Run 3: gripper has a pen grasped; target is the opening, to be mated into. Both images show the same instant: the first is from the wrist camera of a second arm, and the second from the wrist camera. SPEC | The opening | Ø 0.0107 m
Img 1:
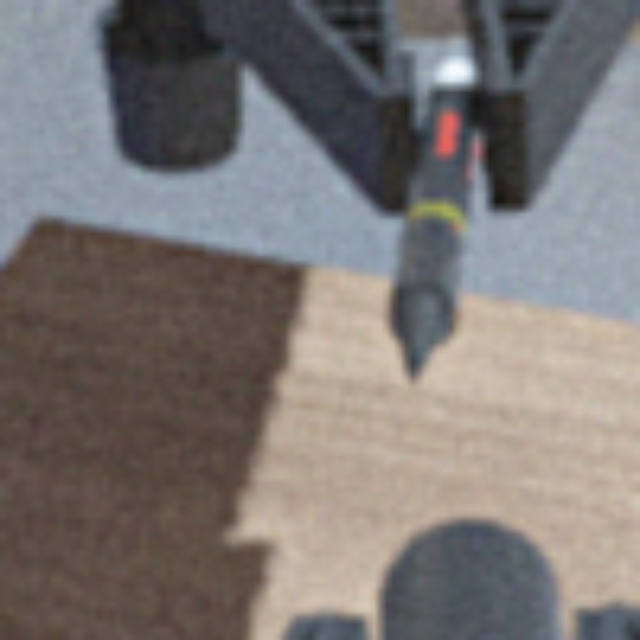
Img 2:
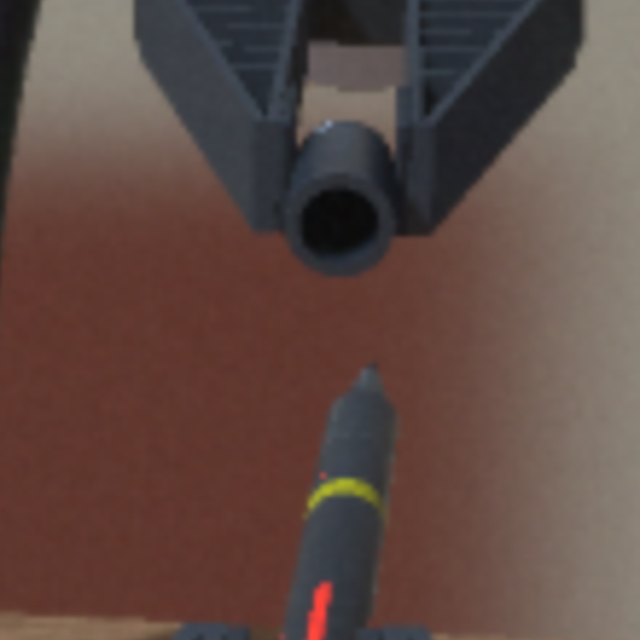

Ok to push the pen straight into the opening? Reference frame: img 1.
Not yet. Swing the pen's rear end 2.8 degrees left, pivoting on its leading end. Move the pen 0.0050 m right and 0.0011 m to the near side. Then slide it straight in.
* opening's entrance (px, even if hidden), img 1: (470, 602)
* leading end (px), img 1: (412, 380)
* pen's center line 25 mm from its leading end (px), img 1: (425, 291)
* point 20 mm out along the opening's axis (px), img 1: (466, 494)
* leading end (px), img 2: (373, 364)
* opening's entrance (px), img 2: (339, 226)
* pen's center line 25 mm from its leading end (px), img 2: (357, 452)
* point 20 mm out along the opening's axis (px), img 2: (335, 274)
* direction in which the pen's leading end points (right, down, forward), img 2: [0.08, -0.28, 0.96]
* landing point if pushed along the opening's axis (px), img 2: (377, 233)
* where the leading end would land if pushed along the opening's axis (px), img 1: (407, 615)
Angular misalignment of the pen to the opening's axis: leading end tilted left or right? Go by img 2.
right
